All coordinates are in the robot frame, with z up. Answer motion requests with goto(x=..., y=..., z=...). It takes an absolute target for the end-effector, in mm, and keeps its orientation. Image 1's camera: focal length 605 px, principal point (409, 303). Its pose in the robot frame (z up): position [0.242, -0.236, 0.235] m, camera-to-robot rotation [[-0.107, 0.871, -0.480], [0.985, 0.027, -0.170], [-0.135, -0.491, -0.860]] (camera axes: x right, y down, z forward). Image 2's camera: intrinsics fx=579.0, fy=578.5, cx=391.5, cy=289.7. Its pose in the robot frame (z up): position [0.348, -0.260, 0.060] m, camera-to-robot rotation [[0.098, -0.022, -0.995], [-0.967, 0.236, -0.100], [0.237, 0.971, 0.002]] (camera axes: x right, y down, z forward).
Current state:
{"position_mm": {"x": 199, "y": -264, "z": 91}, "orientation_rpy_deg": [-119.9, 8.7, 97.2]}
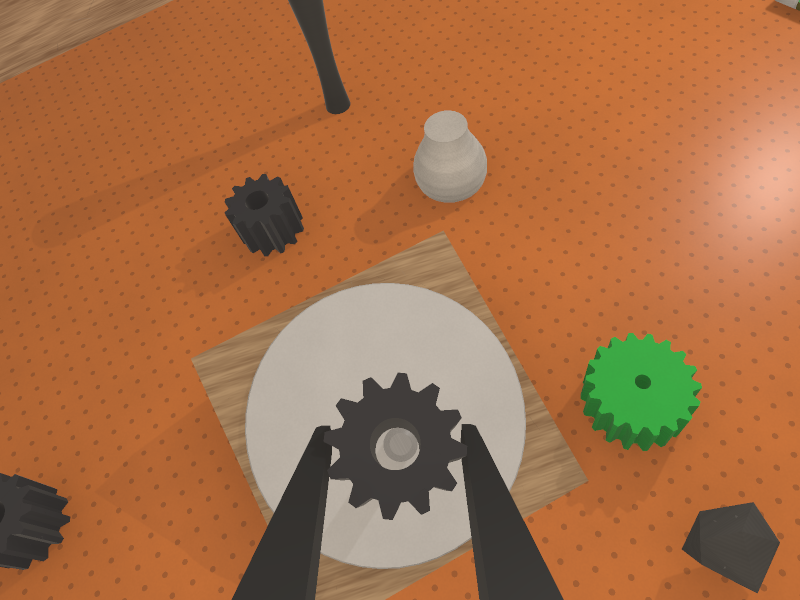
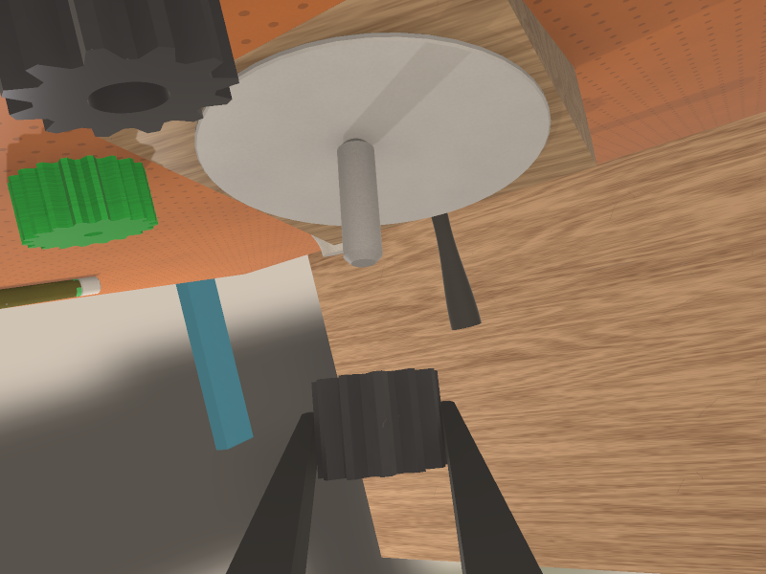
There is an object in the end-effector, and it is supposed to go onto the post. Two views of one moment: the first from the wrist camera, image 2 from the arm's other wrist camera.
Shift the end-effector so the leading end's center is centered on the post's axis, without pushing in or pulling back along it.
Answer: goto(x=197, y=-263, z=91)
